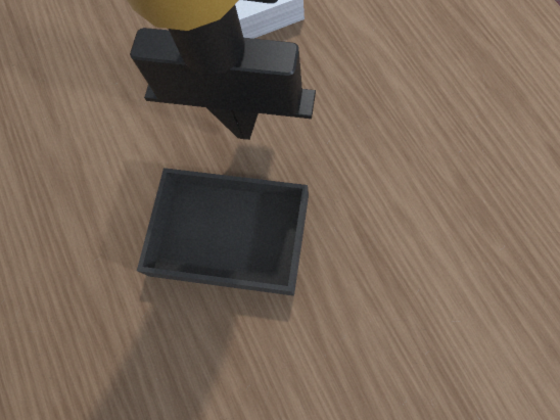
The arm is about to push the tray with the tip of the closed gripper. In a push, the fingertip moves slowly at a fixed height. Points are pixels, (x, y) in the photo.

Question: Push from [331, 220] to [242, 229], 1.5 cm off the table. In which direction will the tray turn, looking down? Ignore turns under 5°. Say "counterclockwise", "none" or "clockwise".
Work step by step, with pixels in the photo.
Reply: In the photo, it goes mostly left.
The center of mass is at [229, 232].
The push's line passes through the center of mass.
Pushing left, through the center of mass, slides it with almost no turn.
Answer: none
